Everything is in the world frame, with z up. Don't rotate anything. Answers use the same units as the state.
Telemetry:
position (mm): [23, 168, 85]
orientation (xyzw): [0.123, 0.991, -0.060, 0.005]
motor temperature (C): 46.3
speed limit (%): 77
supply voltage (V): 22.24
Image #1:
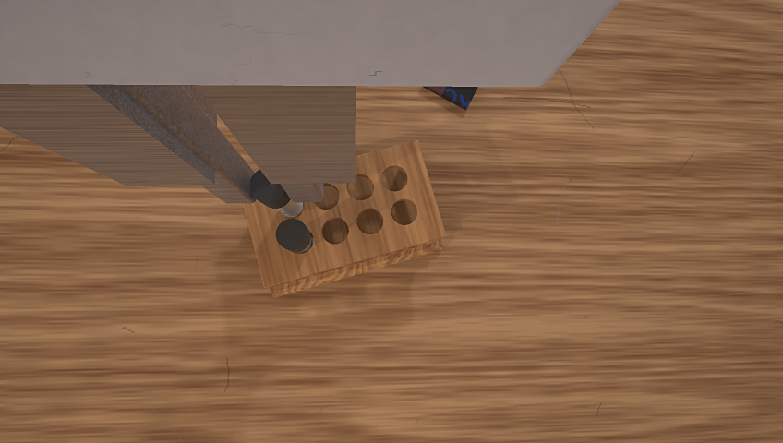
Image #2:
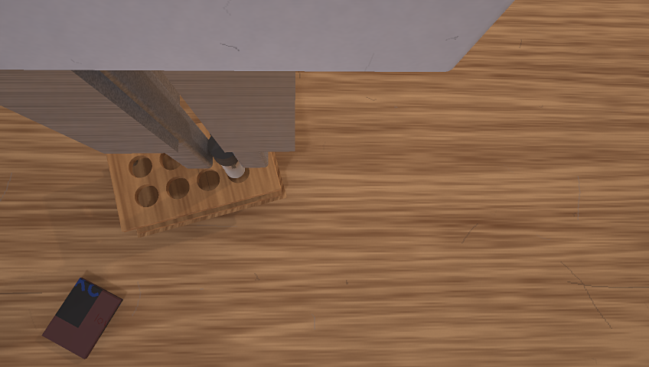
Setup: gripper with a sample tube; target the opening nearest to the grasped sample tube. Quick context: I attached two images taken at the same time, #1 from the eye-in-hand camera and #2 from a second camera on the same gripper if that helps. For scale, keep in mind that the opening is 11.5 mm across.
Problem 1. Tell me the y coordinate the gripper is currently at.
168 mm
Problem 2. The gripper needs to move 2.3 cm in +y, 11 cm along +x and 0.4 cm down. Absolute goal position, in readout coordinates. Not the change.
[133, 191, 81]
